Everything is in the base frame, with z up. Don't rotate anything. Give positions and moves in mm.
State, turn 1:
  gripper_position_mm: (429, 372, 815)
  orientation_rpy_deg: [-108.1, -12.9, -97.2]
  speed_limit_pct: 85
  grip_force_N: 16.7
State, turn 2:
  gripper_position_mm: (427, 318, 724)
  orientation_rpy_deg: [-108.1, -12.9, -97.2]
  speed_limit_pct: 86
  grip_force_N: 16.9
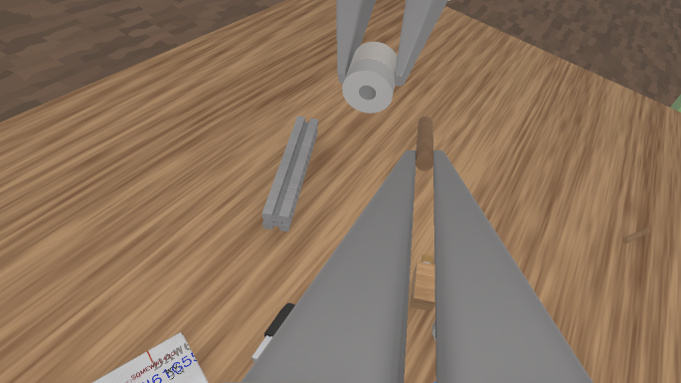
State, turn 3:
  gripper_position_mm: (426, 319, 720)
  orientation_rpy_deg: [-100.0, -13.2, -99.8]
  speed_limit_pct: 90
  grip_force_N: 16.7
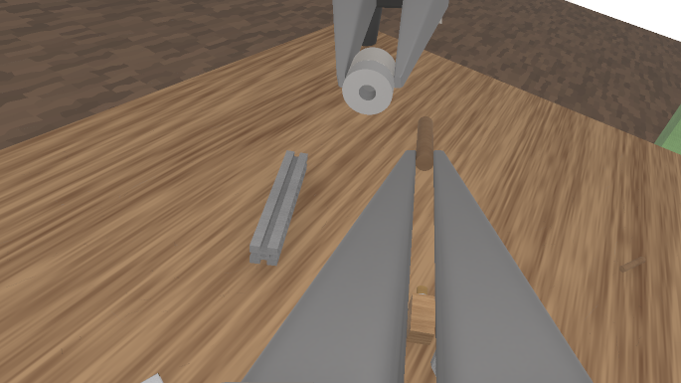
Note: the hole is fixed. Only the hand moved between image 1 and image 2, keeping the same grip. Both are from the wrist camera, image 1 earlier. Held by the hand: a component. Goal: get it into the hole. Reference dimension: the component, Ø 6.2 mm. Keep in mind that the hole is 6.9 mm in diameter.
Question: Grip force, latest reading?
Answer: 16.7 N

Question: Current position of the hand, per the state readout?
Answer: (426, 319, 720)
